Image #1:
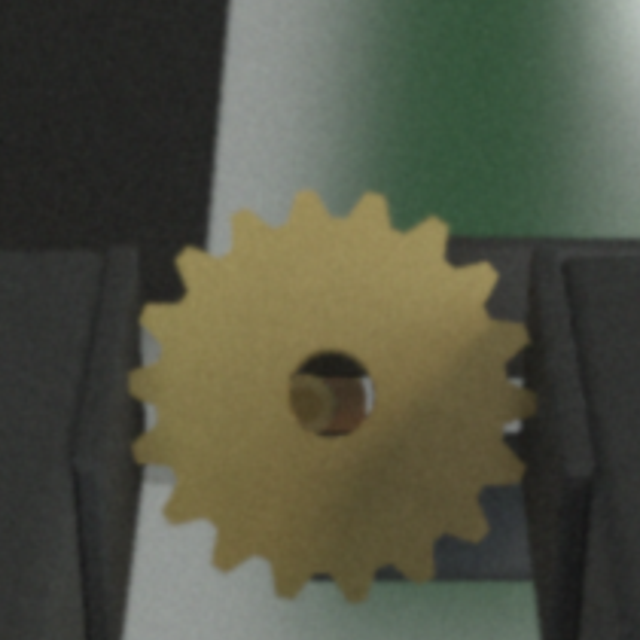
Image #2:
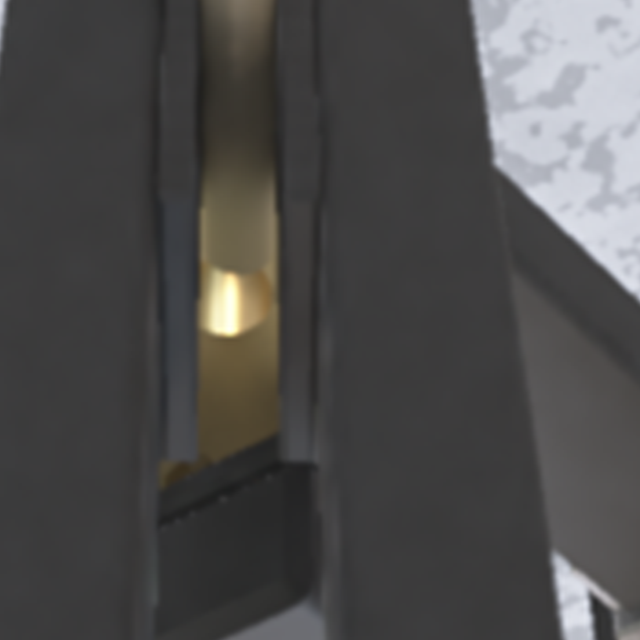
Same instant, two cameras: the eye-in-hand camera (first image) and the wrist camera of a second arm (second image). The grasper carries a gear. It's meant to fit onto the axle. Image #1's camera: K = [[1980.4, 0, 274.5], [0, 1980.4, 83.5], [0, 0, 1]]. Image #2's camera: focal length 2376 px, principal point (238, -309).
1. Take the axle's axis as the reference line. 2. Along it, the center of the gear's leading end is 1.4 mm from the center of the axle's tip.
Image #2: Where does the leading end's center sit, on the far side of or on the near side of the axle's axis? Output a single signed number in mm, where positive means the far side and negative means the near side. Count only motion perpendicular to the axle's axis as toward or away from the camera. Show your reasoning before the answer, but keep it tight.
Leading end at (225, 294), axle at (238, 256)
Gap along the axis ≈ 1.4 mm
Pushed straight on, it lands at (225, 282)
Its miss has a component of 25.4 px to the near side
Scale that way ≈ 10.97 px/mm
Offset = 25.4 / 10.97 = 2.3 mm
Answer: -2.3
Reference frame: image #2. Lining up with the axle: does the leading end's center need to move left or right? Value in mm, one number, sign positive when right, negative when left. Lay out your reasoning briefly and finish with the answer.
Leading end at (225, 294), axle at (238, 256)
Gap along the axis ≈ 1.4 mm
Pushed straight on, it lands at (225, 282)
Its miss has a component of 12.7 px left
Scale that way ≈ 13.85 px/mm
Offset = 12.7 / 13.85 = 0.9 mm
Answer: 0.9
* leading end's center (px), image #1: (331, 394)
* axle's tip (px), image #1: (303, 405)
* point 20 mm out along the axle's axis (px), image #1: (297, 407)
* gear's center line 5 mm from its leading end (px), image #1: (330, 394)
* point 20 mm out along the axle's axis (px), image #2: (238, 427)
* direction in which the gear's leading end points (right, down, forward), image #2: [0.01, -0.81, -0.59]
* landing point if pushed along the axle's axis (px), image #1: (331, 394)
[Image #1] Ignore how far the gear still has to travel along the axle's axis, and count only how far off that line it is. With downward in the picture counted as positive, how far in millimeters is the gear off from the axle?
-0.9 mm
